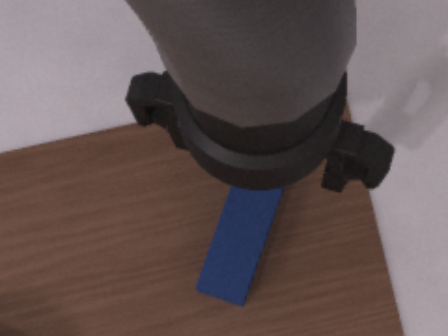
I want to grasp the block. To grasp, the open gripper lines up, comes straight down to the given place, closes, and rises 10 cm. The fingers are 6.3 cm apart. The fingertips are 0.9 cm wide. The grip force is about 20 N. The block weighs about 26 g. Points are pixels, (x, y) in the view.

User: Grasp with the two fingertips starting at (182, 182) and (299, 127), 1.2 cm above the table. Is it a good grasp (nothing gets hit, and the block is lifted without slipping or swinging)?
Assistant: No
